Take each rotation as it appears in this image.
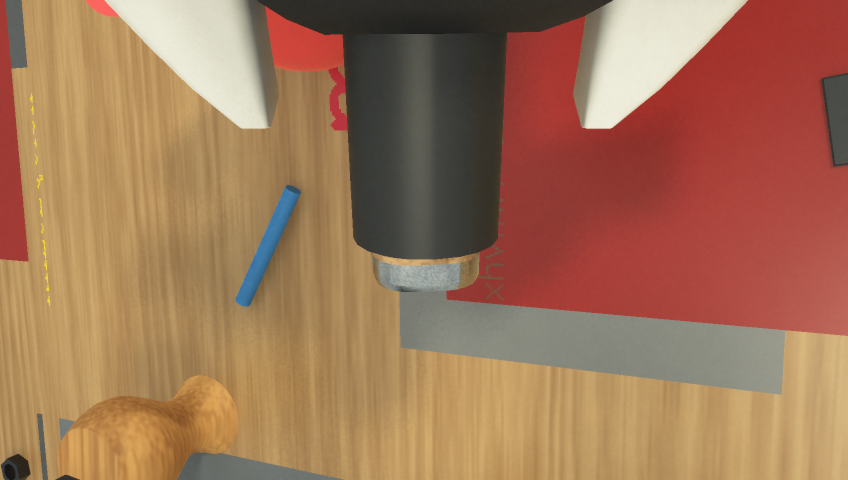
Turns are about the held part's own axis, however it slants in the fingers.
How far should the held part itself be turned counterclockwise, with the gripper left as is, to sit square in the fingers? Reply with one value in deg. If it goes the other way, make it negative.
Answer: -6

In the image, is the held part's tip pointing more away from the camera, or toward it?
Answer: Away
